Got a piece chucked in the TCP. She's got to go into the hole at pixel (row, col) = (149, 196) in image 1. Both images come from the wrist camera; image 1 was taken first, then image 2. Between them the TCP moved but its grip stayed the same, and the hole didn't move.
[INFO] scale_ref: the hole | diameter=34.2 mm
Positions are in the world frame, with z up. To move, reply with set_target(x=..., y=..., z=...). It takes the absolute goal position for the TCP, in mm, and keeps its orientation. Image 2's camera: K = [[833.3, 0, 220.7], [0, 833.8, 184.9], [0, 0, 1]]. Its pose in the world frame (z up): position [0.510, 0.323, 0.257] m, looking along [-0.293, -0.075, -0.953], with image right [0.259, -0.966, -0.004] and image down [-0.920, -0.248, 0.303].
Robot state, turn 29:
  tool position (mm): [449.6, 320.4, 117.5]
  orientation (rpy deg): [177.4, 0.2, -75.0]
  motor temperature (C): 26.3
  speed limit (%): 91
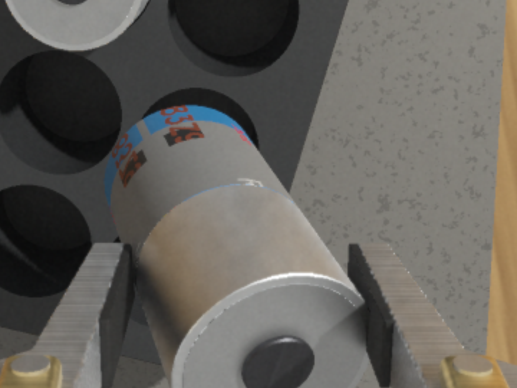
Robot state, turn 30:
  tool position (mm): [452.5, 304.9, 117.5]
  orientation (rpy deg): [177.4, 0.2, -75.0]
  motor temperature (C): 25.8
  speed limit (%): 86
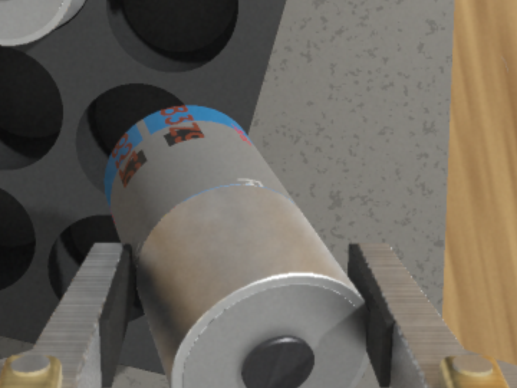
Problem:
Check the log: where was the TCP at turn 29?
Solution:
[449.6, 320.4, 117.5]
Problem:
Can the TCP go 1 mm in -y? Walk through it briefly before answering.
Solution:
Now at [452.5, 304.9, 117.5]
Move by [0.0, -1.0, 0.0]
x: 452.5 + 0.0 = 452.5
y: 304.9 - 1.0 = 303.9
z: 117.5 + 0.0 = 117.5
Final answer: set_target(x=452.5, y=303.9, z=117.5)
